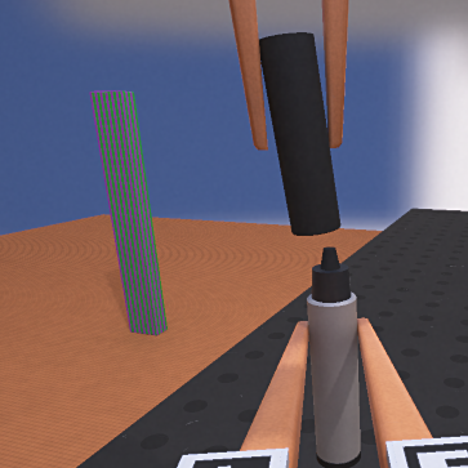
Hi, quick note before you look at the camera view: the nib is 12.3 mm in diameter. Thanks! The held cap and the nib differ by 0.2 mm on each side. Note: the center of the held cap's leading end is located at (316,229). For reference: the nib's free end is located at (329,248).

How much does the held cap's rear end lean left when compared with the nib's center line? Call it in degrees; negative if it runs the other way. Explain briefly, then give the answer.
Leading end at (316,229)
50 mm back along its center line: (288,54)
If it were straight, that would be at (307,53)
The difference has a component of 18.6 px left
At about 3.6 px/mm, that's 18.6 / 3.6 = 5.2 mm
Its rear end leans asin(5.2 / 50) = 6° that way, so its leading end points right
Answer: +6
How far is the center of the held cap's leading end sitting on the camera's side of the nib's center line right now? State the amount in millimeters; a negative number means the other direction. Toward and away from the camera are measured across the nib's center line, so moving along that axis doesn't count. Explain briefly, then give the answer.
Leading end at (316,229), nib at (329,248)
Gap along the axis ≈ 3.5 mm
Pushed straight on, it lands at (317,240)
Its miss has a component of 8.0 px away from the camera
Scale that way ≈ 0.75 px/mm
Offset = 8.0 / 0.75 = 10.7 mm
Answer: -10.7
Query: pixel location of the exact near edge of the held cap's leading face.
(316,235)
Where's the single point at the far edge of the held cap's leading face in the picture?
(316,224)
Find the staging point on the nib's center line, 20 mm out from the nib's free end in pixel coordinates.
(326,179)
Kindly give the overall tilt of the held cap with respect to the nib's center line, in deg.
6
